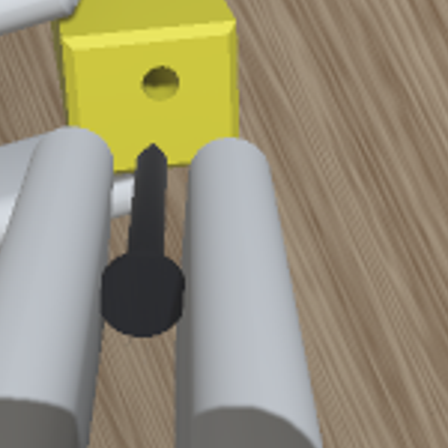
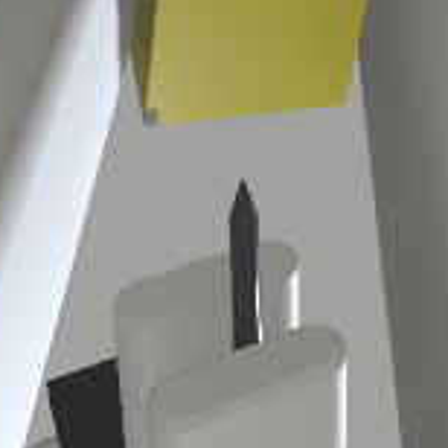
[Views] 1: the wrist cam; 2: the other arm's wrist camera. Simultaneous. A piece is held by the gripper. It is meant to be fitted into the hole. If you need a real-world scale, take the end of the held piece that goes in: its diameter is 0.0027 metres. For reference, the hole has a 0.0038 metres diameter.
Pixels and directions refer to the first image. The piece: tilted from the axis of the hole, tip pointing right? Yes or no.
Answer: yes
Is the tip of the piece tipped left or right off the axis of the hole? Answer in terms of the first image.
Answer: right
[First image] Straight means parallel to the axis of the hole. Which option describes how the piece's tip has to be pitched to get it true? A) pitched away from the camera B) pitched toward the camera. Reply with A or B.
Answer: B
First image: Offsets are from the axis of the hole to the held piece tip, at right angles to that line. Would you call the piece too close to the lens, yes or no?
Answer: Yes
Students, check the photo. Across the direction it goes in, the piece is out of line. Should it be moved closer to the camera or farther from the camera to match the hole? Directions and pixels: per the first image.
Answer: Farther
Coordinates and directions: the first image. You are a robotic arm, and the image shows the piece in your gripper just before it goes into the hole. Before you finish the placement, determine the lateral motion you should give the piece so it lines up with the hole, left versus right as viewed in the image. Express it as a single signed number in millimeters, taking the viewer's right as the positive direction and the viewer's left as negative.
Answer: +2.5 mm
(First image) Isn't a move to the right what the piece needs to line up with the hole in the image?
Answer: Yes
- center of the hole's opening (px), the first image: (160, 83)
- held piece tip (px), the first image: (152, 145)
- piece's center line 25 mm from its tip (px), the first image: (143, 278)
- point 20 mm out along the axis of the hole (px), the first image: (194, 176)
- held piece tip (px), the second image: (242, 181)
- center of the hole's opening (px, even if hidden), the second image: (248, 38)
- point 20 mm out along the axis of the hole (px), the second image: (223, 199)
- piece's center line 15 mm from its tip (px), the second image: (246, 306)
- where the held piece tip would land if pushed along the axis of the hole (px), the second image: (262, 60)
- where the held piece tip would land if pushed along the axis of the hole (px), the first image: (133, 81)
